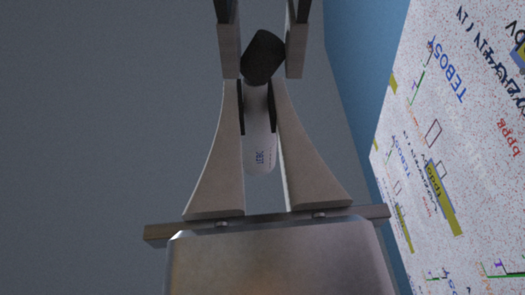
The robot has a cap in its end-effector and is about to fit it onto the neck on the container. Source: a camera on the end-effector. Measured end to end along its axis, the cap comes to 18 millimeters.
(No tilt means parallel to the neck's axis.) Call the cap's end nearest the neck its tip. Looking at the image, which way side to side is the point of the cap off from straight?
Left
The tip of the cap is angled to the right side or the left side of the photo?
It is angled to the left side.
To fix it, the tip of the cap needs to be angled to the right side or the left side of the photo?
It needs to be angled to the right side.
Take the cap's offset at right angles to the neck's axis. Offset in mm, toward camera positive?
1.6 mm
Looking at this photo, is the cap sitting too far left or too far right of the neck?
It's sitting too far left.
